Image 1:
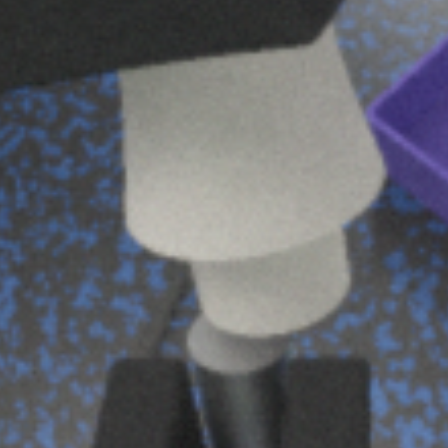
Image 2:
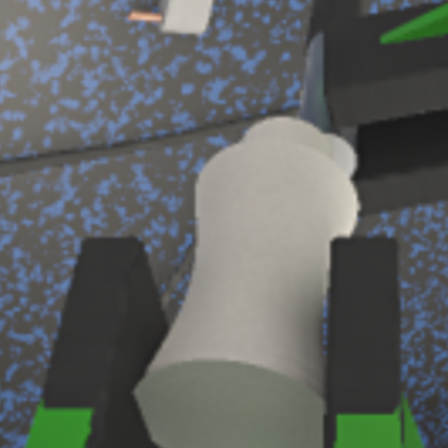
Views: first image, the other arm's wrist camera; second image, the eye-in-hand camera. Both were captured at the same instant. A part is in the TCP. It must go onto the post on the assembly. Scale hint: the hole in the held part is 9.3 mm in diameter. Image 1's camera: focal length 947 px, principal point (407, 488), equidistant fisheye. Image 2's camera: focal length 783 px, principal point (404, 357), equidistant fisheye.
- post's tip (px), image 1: (240, 334)
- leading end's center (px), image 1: (275, 290)
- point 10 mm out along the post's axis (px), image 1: (226, 240)
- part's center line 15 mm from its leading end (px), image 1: (243, 135)
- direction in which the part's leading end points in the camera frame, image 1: [0.08, 0.66, 0.75]
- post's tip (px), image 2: (323, 161)
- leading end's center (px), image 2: (286, 154)
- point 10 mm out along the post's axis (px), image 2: (320, 201)
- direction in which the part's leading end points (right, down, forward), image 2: [0.02, -0.79, 0.61]
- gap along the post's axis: 0.0009 m
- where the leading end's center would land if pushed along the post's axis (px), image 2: (287, 151)
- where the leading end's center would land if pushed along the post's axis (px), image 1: (276, 298)
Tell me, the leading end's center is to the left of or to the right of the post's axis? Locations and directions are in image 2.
left
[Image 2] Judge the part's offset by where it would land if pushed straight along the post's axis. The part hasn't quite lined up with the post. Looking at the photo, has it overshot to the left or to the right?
It has overshot to the left.
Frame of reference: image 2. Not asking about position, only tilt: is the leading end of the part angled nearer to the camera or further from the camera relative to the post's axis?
nearer
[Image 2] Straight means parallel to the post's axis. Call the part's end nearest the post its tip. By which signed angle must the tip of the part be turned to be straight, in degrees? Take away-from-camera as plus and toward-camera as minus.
+7°
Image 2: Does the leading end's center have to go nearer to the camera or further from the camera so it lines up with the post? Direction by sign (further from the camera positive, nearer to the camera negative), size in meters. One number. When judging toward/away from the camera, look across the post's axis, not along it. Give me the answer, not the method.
0.0010
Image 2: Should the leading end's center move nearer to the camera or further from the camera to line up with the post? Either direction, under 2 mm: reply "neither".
neither
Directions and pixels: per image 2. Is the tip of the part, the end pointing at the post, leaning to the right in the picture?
Yes
